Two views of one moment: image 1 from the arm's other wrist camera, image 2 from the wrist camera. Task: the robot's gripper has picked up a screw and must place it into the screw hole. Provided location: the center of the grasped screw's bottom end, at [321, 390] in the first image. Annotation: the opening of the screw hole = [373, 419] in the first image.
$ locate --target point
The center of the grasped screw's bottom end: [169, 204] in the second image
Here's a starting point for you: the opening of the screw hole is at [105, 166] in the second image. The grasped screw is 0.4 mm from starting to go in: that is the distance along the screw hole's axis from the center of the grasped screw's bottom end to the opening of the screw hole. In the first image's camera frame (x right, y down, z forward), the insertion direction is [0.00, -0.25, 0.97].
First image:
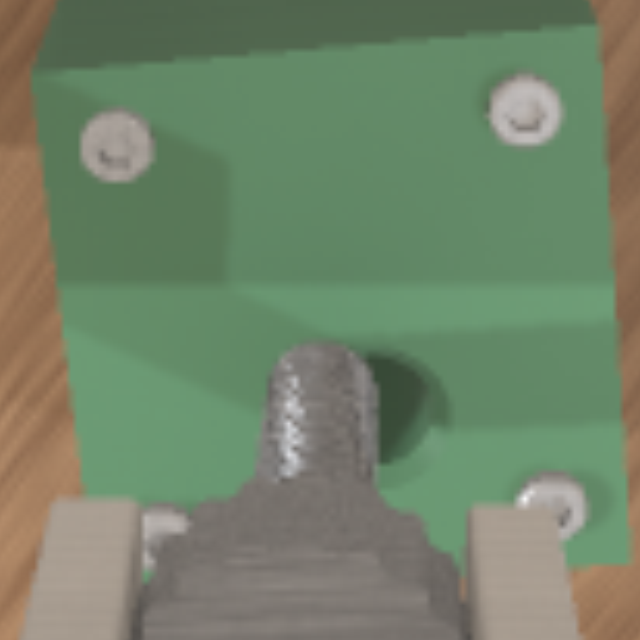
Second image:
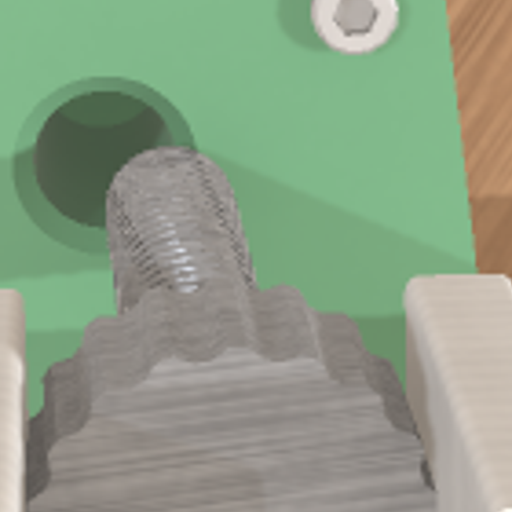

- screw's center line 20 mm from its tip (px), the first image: [311, 524]
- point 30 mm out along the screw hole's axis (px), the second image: [113, 350]
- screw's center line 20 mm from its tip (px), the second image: [197, 347]
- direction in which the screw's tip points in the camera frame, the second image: [-0.02, -0.26, 0.96]
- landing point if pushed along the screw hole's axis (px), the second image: [169, 202]
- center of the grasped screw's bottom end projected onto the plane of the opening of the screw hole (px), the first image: [321, 387]
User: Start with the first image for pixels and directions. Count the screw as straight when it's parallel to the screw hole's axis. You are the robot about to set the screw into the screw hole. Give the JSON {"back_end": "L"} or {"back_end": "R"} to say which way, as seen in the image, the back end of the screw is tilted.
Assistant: {"back_end": "L"}
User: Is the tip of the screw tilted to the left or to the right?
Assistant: The tip is tilted to the right.
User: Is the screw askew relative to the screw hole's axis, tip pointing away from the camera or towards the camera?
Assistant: away
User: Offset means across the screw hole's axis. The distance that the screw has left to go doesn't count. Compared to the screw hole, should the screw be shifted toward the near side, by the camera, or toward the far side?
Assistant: Toward the far side, 3 mm.
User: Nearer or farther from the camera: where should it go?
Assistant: farther
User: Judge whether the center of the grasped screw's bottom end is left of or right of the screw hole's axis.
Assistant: left
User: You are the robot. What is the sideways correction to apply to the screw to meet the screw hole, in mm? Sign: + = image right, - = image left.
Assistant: +4 mm
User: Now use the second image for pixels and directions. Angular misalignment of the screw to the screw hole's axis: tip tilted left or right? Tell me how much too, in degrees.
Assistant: left, 2 degrees
